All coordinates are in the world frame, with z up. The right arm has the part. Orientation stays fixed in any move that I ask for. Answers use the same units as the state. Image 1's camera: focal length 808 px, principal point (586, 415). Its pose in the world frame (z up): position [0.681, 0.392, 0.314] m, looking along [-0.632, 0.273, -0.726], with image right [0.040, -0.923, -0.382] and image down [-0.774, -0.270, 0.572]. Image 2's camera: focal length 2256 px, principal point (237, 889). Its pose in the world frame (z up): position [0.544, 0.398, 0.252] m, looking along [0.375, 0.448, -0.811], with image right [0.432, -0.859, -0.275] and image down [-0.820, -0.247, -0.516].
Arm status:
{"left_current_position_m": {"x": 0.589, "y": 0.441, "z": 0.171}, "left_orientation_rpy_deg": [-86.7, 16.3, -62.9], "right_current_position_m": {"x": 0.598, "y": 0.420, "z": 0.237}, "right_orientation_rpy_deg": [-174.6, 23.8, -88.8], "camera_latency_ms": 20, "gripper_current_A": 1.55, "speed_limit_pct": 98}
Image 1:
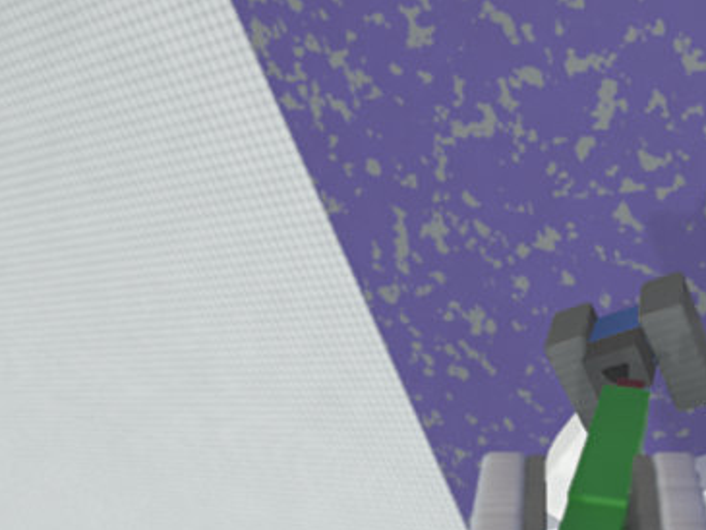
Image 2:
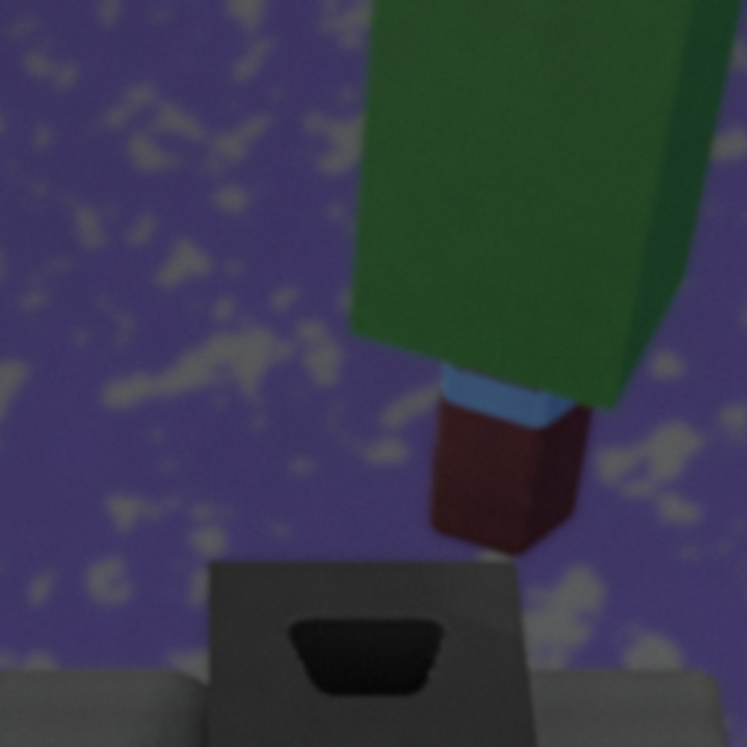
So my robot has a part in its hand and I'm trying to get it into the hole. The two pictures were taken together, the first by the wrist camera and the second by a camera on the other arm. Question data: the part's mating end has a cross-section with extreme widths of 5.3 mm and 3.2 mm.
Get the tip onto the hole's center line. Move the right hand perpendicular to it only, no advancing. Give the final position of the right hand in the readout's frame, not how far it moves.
{"x": 0.597, "y": 0.423, "z": 0.238}
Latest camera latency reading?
20 ms
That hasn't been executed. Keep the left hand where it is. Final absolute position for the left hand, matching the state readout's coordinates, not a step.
{"x": 0.589, "y": 0.441, "z": 0.171}
